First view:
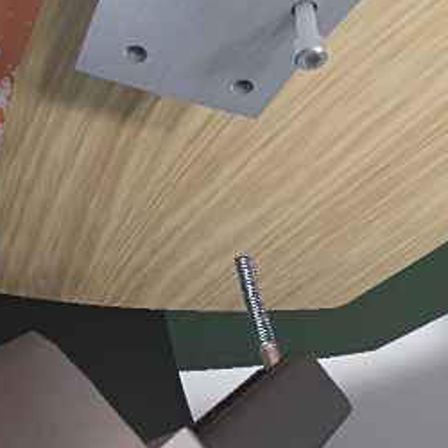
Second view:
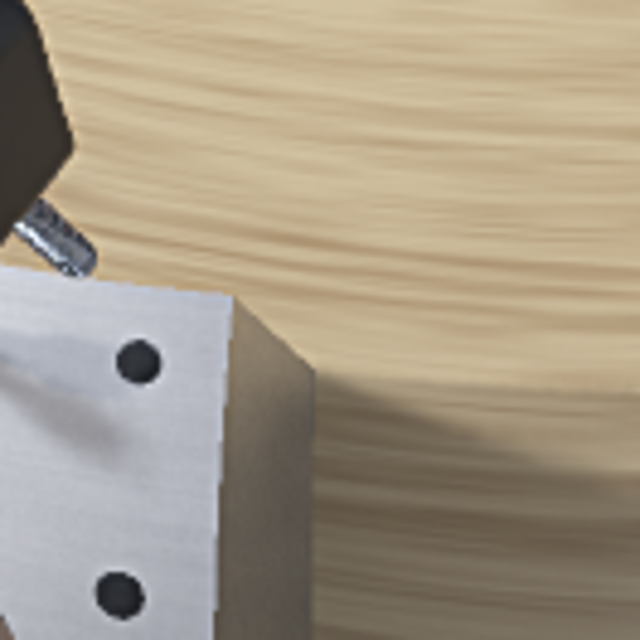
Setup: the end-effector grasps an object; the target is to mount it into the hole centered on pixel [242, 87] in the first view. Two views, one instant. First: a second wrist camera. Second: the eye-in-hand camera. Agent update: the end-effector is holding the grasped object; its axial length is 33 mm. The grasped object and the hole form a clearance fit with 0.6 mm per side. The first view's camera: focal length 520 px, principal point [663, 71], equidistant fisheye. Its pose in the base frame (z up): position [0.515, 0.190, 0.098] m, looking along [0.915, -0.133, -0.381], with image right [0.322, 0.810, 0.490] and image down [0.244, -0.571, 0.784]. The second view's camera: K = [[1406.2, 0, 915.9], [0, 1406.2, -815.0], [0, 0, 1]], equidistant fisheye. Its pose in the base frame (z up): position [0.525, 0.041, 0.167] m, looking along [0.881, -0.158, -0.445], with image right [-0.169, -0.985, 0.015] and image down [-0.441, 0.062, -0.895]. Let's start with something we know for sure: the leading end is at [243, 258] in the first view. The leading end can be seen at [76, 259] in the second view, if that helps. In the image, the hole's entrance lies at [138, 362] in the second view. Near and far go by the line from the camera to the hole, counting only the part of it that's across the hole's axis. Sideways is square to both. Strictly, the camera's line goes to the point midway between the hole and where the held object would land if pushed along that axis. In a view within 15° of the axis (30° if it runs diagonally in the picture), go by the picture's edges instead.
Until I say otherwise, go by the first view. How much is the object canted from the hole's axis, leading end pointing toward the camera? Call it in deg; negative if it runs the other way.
0
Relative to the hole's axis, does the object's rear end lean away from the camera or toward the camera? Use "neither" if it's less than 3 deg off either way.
neither
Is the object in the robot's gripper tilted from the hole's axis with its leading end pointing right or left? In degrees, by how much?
0 deg
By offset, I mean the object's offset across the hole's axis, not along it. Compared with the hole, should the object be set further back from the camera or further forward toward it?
Further forward
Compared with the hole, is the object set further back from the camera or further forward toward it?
Further back
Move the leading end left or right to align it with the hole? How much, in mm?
right, 5 mm
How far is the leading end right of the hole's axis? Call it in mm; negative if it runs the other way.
-5
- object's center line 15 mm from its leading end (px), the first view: [263, 334]
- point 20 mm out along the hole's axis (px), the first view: [252, 172]
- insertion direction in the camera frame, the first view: [-0.49, -0.78, 0.38]
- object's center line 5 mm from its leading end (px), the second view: [49, 234]
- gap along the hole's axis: 33 mm
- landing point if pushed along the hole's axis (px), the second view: [225, 380]
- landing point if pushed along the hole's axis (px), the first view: [221, 110]
